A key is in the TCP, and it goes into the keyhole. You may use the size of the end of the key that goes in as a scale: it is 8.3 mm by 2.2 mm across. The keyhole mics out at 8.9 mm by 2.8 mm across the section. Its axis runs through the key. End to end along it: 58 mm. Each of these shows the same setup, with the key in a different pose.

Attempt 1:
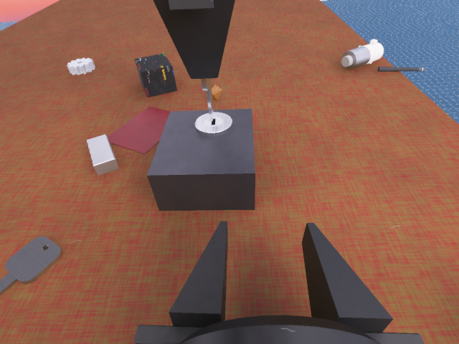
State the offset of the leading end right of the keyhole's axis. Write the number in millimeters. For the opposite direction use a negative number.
-1.4
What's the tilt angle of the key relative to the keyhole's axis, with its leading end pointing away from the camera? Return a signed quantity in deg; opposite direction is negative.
+5
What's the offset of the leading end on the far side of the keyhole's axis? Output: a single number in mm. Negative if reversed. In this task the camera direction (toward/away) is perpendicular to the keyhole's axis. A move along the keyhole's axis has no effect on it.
+1.5
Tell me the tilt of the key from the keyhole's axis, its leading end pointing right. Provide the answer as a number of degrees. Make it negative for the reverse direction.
-1
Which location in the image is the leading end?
(211, 120)

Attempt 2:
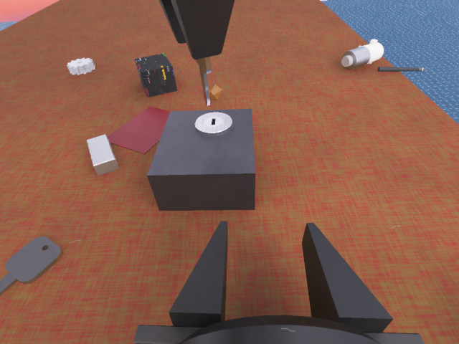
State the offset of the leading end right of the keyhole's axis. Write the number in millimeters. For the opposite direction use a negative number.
-2.5
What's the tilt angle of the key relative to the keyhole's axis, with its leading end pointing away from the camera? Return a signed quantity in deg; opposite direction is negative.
+11
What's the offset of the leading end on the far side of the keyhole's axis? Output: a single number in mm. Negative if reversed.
+0.4
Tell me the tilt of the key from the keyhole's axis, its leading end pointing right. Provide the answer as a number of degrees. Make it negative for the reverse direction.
+1
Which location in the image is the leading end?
(208, 104)

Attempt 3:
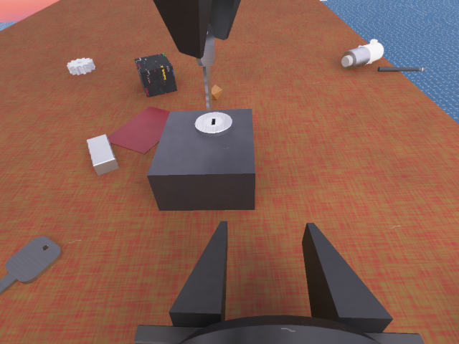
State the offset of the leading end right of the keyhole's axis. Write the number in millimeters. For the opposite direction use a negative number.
-2.4
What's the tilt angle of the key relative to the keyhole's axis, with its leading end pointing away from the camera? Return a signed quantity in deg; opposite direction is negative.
-22
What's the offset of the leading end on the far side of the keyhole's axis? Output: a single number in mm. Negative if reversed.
-3.1
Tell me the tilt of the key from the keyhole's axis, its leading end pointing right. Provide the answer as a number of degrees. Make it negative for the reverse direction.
-3
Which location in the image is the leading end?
(209, 111)

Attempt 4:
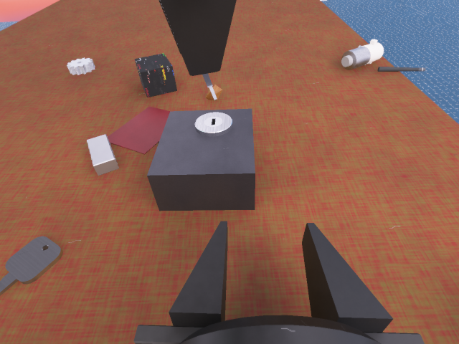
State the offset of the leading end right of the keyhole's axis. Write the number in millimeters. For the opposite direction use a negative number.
+3.1
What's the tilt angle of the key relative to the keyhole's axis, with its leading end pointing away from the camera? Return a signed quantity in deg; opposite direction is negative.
+32
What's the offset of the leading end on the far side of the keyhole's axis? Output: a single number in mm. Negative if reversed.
+4.7
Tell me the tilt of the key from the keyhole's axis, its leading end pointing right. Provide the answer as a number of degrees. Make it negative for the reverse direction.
+9
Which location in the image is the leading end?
(215, 98)

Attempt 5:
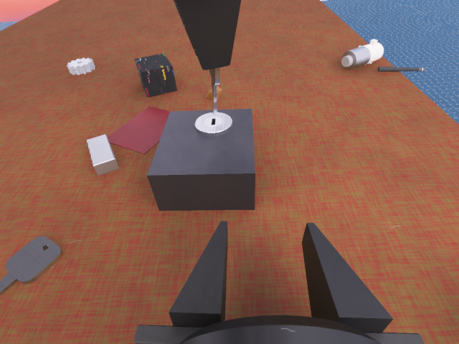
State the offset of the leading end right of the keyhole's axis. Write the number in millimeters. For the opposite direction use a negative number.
+1.7
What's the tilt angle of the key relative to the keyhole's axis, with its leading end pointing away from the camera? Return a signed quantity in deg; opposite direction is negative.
+6
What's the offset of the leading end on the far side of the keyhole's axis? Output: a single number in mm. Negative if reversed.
+1.3
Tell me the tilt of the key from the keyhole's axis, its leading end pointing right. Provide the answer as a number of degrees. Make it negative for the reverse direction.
-4
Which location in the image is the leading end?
(215, 115)

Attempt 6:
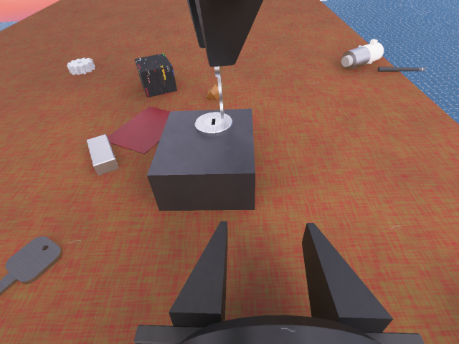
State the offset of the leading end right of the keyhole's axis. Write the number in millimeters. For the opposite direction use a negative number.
+7.3
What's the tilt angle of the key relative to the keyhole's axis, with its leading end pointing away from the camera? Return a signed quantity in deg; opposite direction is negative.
-15
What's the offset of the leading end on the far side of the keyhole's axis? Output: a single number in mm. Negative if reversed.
-1.7
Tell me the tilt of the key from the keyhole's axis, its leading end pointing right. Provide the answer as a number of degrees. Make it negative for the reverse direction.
-1
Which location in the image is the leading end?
(222, 118)

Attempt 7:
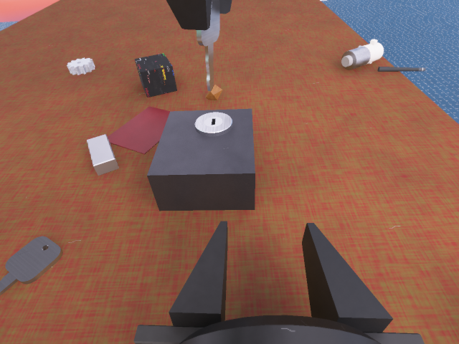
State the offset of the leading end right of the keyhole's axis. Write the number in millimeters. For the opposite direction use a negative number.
-0.1
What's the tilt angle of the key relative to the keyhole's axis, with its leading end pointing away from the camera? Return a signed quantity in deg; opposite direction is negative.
-4
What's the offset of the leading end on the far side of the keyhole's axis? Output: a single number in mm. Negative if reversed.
0.0
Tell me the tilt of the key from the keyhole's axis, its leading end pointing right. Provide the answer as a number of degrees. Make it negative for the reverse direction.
-5
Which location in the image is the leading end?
(209, 90)
